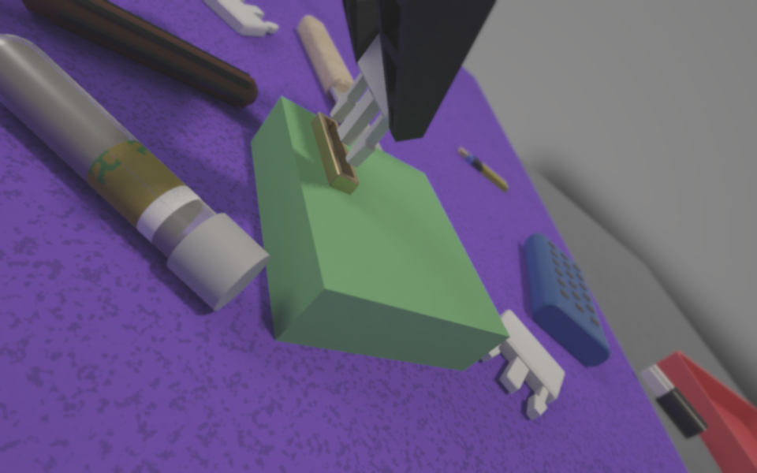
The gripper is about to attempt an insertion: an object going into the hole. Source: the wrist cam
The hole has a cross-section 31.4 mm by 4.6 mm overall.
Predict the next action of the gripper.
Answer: It's lined up and straight, so guide it straight in.
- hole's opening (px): [338, 145]
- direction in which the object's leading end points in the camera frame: [-0.62, 0.65, 0.45]
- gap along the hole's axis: 2.6 mm
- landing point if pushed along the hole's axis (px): [338, 145]
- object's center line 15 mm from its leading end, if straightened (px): [371, 102]
